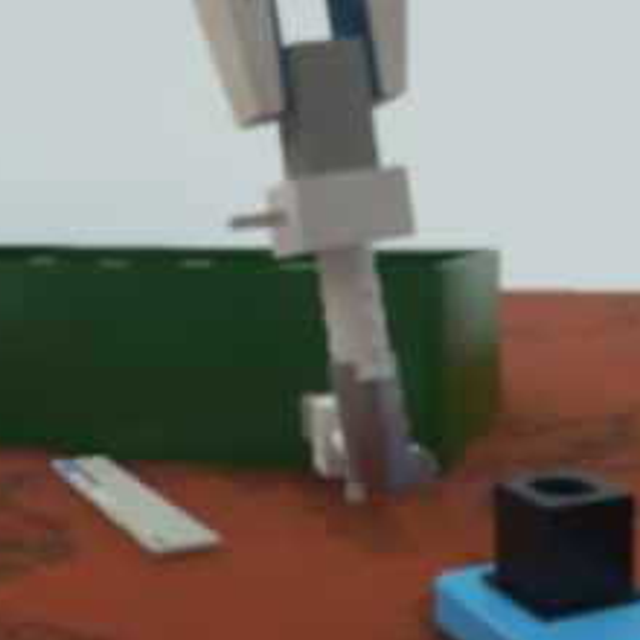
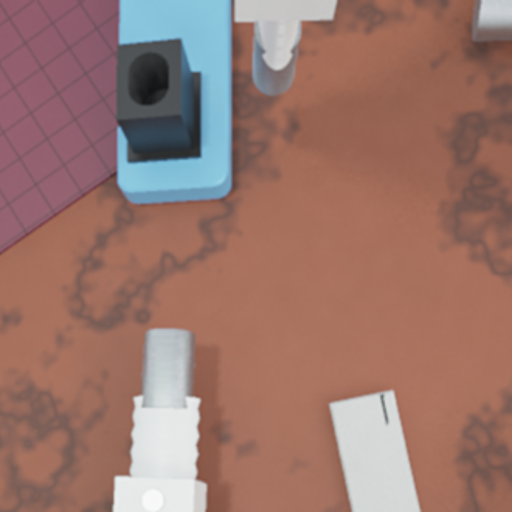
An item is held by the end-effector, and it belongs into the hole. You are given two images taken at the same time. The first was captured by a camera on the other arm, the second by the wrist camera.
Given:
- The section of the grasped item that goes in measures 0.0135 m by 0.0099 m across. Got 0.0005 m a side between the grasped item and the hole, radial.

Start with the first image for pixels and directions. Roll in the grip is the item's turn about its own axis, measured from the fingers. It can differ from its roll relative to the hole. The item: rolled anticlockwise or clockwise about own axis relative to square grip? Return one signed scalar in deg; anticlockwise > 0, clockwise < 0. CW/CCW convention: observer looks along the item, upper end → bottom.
0

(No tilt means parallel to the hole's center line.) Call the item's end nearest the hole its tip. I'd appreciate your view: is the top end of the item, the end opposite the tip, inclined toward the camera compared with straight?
No

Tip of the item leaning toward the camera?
Yes

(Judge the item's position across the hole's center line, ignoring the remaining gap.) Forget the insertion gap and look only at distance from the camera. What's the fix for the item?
Move it away from the camera.

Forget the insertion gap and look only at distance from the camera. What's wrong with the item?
Too close to the camera.

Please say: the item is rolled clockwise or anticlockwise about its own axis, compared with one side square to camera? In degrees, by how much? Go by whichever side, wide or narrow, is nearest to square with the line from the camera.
18° anticlockwise

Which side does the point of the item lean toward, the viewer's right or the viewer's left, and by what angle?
The viewer's right, 9°

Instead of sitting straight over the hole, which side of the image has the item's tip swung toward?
Right
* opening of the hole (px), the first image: [562, 486]
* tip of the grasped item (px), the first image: [382, 476]
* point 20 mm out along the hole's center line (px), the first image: [561, 375]
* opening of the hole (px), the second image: [148, 78]
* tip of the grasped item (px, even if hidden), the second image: [273, 69]
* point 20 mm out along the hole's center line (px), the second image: [128, 29]
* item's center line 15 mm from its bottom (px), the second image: [276, 35]
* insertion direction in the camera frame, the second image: [0.17, 0.10, 0.98]
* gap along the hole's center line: 5.0 mm
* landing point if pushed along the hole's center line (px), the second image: [274, 80]
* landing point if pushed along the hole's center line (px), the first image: [383, 504]

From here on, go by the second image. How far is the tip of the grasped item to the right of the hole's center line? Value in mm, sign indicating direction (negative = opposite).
30.4
